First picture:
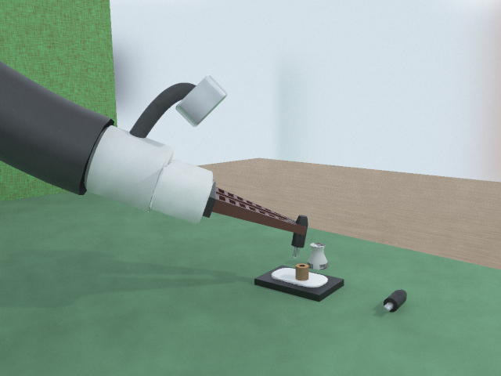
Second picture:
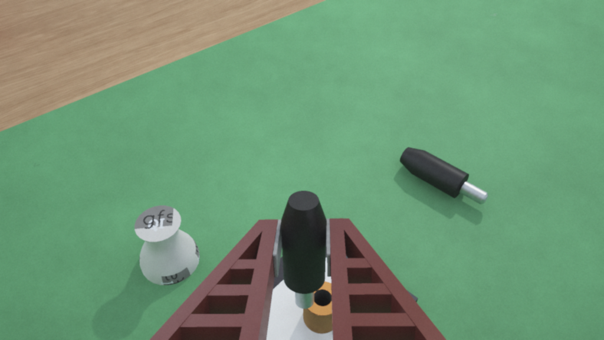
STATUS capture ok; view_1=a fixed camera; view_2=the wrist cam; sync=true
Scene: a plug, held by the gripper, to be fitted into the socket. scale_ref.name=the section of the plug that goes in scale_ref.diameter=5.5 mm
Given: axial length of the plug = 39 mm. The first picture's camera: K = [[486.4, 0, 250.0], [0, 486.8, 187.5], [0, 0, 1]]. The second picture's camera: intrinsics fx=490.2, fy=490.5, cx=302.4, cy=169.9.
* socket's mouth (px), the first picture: (302, 265)
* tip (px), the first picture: (295, 257)
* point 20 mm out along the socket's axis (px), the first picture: (302, 244)
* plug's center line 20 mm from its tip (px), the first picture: (299, 236)
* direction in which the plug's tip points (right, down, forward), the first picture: [-0.16, 0.98, 0.14]
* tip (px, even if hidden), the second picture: (304, 302)
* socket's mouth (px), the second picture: (322, 297)
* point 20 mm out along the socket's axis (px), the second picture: (324, 261)
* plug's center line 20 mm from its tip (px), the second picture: (304, 254)
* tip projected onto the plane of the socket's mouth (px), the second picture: (304, 313)
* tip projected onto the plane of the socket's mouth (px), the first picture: (295, 264)
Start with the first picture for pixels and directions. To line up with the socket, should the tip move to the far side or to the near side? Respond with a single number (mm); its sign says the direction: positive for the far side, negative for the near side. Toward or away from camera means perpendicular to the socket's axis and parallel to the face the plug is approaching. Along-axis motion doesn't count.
-4.5
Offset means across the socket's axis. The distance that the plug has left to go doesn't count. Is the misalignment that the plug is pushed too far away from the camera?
Yes
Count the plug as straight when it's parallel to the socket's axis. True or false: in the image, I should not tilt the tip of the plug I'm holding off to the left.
True
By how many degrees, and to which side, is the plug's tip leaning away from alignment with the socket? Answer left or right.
10 degrees, left
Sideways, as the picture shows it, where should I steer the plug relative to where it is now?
Further right
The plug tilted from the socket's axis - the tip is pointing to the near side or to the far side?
near side
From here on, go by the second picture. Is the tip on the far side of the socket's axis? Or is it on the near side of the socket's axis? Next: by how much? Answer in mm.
5.4 mm to the near side
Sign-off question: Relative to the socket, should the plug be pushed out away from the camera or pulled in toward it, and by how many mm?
Out away from the camera, 5.4 mm
